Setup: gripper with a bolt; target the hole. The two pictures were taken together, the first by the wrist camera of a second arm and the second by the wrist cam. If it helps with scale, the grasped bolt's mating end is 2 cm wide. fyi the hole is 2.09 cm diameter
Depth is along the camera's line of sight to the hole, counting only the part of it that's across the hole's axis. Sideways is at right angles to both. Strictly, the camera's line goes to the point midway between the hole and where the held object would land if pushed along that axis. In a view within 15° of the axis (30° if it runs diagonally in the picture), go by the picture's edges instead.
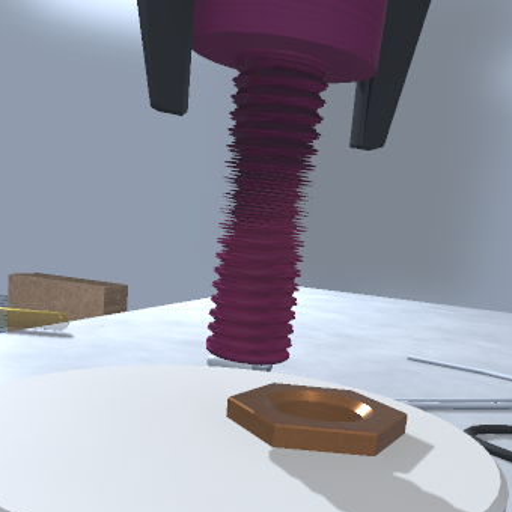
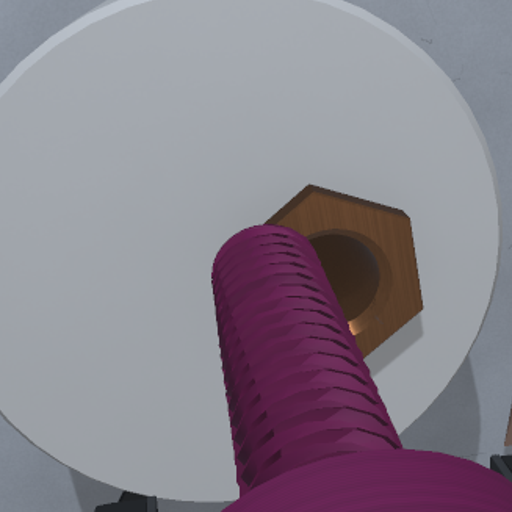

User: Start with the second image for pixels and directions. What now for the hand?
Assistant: Tilt the bolt's tail end 4 degrees nearer to the camera, pivoting on its tip. Move the bolt 10.7 mm to the right and 14.0 mm further from the camera. Then push it straight in.
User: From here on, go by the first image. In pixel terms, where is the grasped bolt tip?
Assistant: (247, 353)
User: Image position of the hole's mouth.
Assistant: (318, 404)
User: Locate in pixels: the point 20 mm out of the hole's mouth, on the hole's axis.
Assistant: (329, 317)
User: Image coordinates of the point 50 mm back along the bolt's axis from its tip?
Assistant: (275, 122)
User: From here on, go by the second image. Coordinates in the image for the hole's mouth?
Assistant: (332, 286)
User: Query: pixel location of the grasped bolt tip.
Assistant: (264, 270)
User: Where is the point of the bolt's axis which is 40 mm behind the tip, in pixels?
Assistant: (311, 436)
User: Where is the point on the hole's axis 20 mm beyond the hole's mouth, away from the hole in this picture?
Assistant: (360, 341)
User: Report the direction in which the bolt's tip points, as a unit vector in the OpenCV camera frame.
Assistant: [-0.11, -0.32, 0.94]
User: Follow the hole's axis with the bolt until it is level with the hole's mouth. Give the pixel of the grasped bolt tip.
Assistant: (257, 248)
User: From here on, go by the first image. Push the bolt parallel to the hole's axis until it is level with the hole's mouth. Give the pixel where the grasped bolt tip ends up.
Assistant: (243, 393)
